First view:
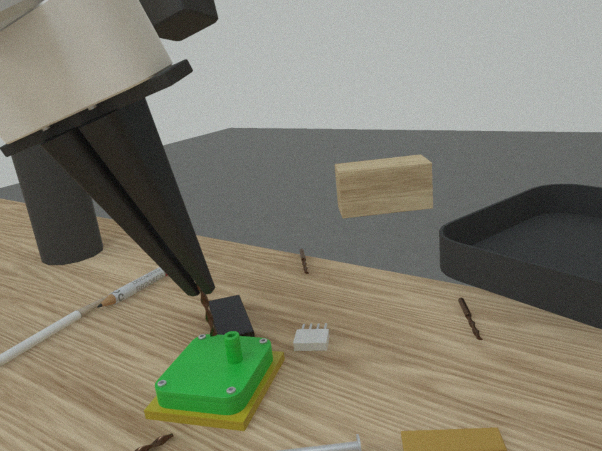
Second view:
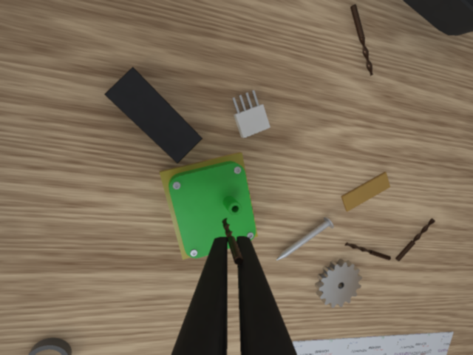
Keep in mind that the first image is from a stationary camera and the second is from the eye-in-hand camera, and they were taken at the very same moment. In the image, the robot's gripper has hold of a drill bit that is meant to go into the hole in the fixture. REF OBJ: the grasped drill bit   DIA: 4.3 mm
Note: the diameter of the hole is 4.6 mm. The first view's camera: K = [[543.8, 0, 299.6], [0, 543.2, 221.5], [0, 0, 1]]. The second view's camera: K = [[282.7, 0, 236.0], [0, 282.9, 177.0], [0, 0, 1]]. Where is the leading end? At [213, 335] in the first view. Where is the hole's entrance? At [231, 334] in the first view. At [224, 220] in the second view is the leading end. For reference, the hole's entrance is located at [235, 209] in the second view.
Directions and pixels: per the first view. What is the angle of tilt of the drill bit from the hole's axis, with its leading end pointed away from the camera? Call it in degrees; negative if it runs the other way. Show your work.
Leading end at [213, 335]
20 mm back along its center line: [205, 303]
If it were straight, that would be at [208, 303]
The difference has a component of 1.0 px away from the camera
At about 0.78 px/mm, that's 1.0 / 0.78 = 1.3 mm
Its back end leans asin(1.3 / 20) = 4° that way, so its leading end points toward the camera
Answer: -4
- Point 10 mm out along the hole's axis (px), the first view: [228, 319]
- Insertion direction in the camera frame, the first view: [0.10, 0.94, 0.31]
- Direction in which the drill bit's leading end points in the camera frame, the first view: [0.20, 0.94, 0.27]
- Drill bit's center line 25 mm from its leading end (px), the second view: [230, 236]
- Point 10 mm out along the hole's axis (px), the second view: [239, 214]
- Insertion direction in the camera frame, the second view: [-0.27, -0.19, 0.95]
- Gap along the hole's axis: 1.6 mm
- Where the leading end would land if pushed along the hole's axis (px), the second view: [224, 219]
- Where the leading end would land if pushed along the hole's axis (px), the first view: [214, 338]
